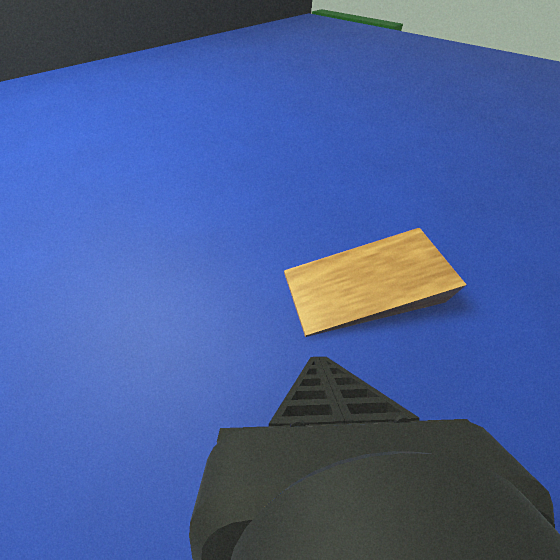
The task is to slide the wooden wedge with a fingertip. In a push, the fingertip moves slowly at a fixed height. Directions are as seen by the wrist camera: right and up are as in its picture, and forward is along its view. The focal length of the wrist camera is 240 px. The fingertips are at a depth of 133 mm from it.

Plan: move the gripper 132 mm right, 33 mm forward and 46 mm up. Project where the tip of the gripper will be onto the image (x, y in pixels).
(501, 282)

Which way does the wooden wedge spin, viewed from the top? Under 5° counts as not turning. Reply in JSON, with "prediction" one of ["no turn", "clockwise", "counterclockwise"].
{"prediction": "no turn"}

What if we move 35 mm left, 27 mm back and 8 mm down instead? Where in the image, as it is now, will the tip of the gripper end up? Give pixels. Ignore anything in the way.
(248, 406)

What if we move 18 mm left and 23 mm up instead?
(284, 325)

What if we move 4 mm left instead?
(310, 366)

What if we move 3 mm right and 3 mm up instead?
(322, 361)
